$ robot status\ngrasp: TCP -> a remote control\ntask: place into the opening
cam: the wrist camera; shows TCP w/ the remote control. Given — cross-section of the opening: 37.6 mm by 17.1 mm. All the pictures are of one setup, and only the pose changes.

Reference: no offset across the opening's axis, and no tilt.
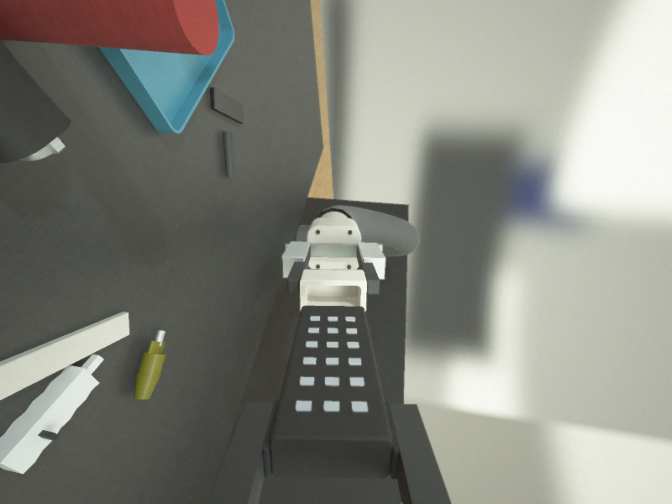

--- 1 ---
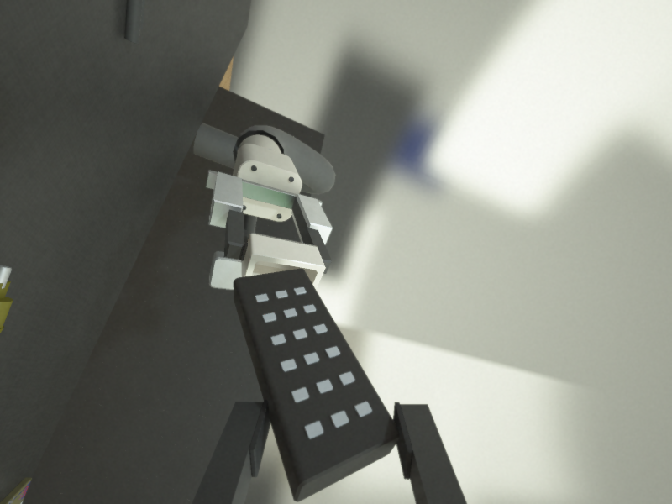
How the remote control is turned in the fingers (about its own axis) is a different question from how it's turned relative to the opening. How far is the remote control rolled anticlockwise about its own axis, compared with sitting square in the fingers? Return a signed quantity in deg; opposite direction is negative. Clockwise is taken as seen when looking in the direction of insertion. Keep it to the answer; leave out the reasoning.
-11
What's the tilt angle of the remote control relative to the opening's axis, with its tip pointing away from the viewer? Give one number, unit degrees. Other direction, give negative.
-5
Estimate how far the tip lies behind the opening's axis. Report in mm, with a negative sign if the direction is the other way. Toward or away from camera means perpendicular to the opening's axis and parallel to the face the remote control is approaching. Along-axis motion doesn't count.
-11.6
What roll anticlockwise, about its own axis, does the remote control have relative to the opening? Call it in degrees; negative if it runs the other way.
+12
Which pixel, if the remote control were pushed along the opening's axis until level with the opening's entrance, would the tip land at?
(266, 263)
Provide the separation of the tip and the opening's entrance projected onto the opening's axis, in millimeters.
17.8 mm

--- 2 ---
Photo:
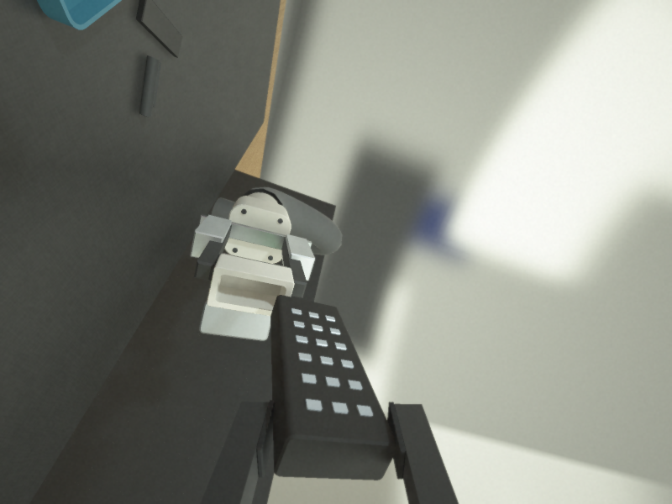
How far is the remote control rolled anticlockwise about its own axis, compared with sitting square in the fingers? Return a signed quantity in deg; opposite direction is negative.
-19
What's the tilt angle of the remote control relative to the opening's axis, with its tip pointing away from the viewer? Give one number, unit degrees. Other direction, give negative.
0
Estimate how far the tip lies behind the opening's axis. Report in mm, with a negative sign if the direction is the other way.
+10.5
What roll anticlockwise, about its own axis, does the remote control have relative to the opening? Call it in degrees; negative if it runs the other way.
-2
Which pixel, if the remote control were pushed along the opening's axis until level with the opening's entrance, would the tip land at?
(302, 305)
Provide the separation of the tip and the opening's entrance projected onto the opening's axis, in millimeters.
9.1 mm

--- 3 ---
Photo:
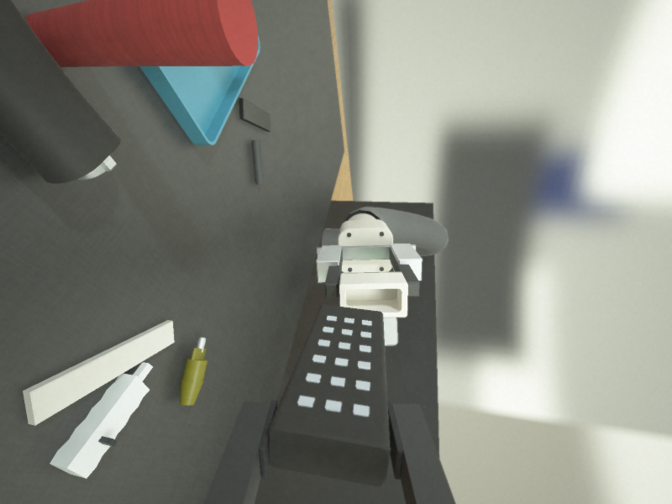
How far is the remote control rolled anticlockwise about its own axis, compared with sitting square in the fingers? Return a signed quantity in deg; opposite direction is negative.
-3
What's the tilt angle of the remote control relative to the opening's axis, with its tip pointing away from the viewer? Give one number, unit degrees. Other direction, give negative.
+1
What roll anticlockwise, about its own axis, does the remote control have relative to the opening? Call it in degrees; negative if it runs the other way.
-6
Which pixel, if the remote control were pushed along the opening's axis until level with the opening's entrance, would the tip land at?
(350, 300)
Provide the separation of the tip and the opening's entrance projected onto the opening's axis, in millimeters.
27.1 mm

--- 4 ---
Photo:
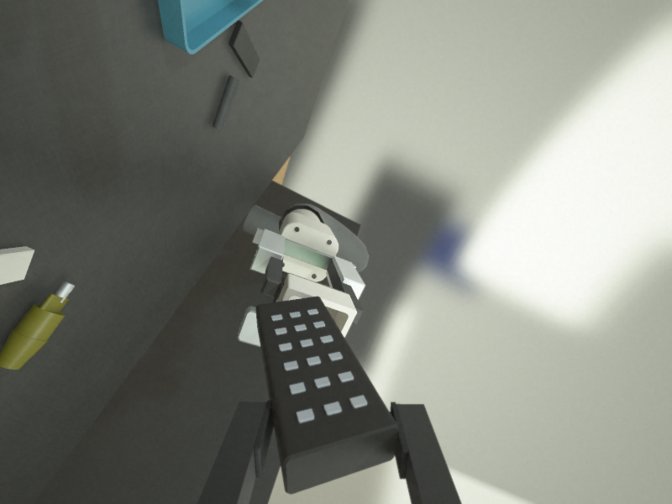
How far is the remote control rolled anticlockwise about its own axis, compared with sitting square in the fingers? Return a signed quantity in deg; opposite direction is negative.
0
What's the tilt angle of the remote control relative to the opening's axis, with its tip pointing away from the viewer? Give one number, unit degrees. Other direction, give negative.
-3
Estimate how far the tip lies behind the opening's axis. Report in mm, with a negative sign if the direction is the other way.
-7.3
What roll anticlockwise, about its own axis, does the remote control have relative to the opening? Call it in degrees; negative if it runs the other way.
+24
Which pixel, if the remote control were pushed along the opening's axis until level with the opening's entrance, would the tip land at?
(289, 308)
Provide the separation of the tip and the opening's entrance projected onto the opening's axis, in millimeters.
4.4 mm

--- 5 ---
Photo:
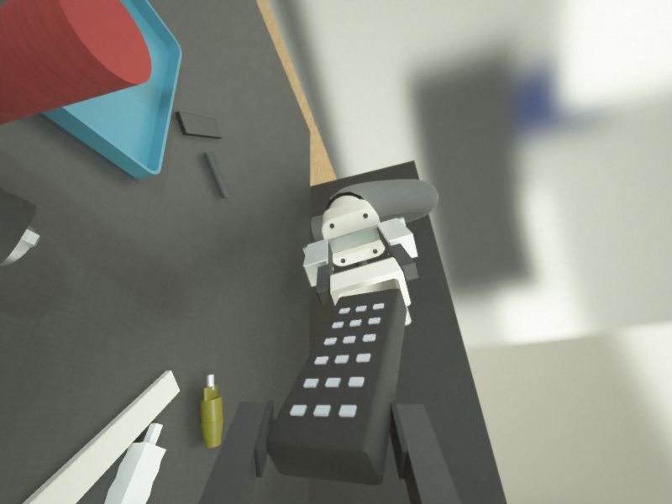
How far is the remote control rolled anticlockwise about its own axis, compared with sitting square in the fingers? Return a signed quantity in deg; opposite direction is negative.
+21
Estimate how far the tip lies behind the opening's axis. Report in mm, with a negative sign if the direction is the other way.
-3.6
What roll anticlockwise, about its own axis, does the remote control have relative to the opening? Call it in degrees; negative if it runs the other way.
+2
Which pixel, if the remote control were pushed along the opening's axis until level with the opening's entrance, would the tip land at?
(368, 293)
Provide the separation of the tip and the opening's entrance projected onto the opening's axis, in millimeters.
13.9 mm

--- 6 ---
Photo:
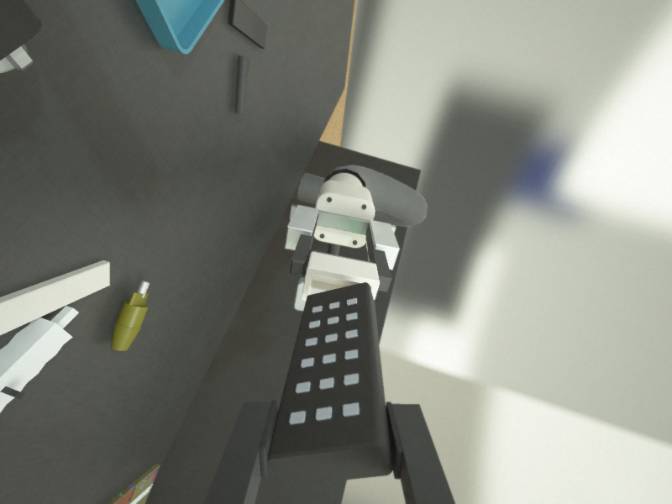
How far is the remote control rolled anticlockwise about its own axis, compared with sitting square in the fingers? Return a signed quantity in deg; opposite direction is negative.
+18
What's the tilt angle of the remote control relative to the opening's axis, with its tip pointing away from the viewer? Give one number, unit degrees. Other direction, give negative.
0
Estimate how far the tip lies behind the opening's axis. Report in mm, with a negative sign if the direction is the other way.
-3.8
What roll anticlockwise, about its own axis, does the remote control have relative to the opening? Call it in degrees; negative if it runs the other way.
+28
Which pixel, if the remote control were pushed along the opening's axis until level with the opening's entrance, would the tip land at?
(341, 286)
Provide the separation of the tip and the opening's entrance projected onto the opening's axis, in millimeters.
14.5 mm
